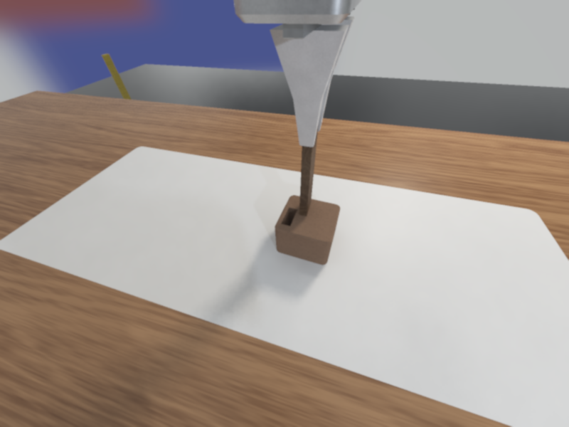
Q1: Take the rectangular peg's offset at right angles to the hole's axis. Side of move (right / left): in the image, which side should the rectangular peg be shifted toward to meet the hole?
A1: Left

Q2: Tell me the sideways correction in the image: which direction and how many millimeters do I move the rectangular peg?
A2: Left, 17.9 mm

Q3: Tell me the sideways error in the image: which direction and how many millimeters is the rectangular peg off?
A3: Right, 17.9 mm

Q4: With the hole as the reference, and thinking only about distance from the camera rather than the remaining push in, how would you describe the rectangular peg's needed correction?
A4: Closer to the camera

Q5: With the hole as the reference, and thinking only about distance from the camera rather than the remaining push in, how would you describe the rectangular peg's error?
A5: Further from the camera than the target
